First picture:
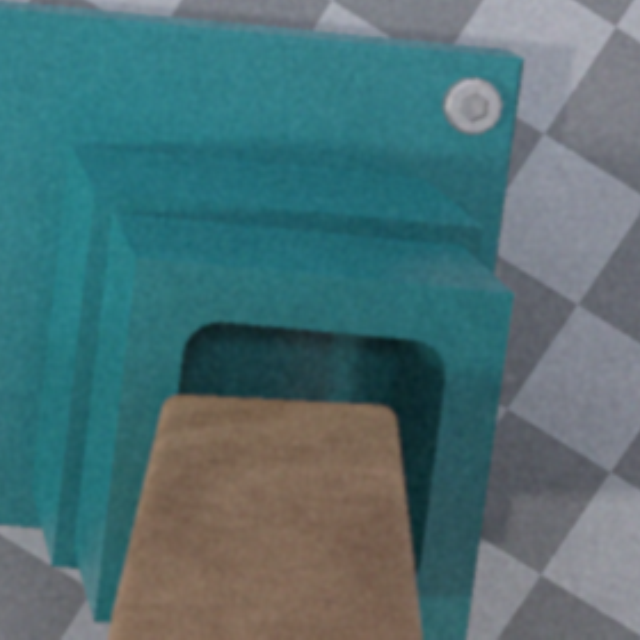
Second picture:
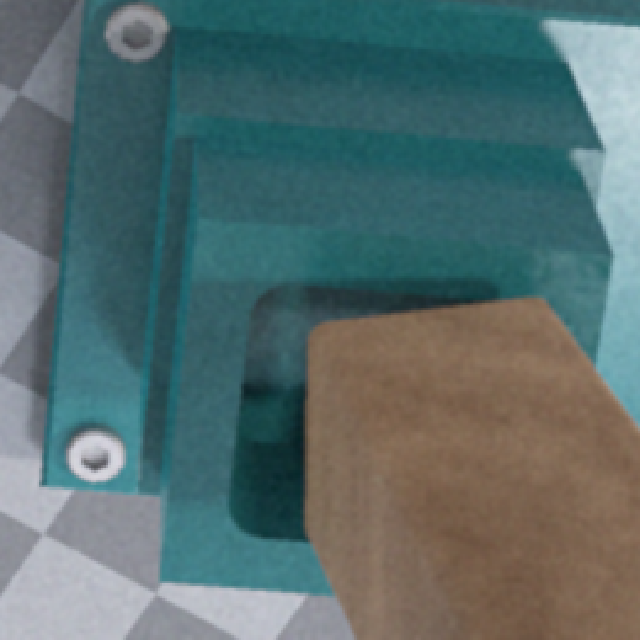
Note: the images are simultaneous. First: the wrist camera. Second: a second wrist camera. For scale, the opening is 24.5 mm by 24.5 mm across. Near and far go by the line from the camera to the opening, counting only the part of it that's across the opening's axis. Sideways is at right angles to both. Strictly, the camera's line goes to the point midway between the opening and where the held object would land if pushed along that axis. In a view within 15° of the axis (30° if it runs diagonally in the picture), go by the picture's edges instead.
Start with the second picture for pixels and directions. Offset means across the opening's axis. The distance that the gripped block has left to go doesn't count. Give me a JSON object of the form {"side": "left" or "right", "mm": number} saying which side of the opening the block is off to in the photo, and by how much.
{"side": "right", "mm": 3.6}

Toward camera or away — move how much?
2.6 mm away from the camera.

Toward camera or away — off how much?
2.6 mm toward the camera.

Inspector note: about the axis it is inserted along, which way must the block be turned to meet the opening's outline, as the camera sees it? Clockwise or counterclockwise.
clockwise

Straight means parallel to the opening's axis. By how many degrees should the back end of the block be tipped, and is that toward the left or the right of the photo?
11.8°, toward the left.

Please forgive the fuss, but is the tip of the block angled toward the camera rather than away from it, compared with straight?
Yes
